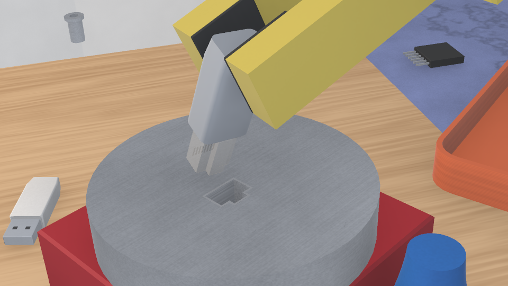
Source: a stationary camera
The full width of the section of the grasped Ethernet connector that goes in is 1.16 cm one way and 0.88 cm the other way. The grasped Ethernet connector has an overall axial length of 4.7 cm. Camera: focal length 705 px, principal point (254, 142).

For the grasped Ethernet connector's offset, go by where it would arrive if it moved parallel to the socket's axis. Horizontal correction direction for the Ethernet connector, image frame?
right

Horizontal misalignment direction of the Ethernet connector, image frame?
left

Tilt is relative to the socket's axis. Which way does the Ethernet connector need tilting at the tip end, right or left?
Right

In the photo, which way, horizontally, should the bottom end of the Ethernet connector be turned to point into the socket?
Right

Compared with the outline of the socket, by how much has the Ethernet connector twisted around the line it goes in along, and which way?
Clockwise, 13°.

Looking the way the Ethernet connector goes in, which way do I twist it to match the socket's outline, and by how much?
Counterclockwise, 13°

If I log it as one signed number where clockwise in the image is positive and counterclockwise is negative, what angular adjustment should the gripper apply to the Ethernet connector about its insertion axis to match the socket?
-13°

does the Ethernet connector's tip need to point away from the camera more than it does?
no

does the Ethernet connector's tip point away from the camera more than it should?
yes

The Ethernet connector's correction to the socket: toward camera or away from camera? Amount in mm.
Toward camera, 7.1 mm.

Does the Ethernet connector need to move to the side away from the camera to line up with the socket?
No

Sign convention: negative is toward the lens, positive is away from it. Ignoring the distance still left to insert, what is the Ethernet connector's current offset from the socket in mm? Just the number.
7.1
